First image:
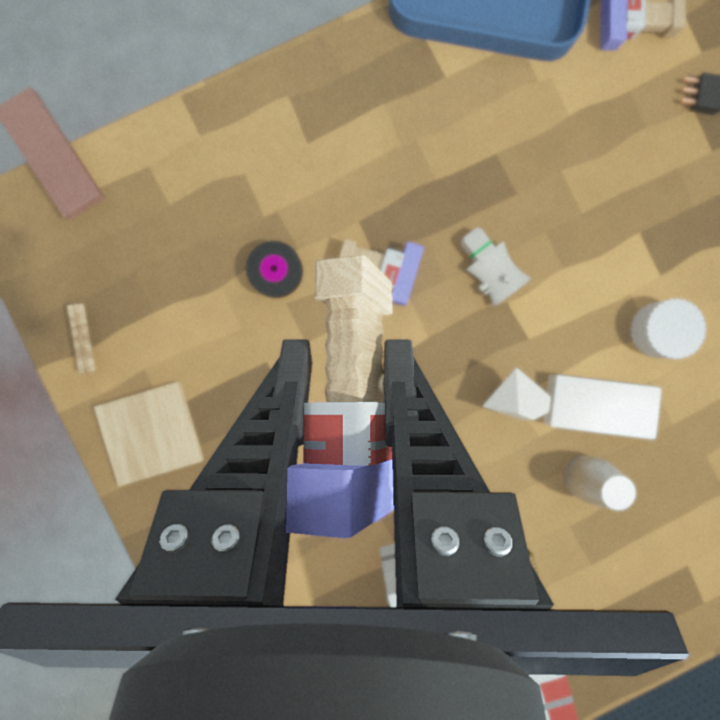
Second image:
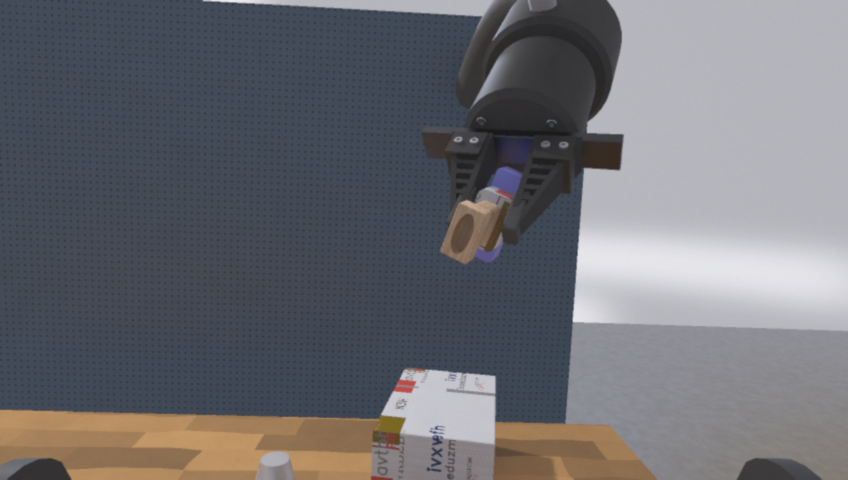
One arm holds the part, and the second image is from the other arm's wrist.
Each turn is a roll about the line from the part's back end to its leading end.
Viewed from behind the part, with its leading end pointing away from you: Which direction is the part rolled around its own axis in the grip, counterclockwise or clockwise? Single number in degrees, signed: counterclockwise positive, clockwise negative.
19
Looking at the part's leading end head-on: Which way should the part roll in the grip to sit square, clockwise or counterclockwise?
counterclockwise
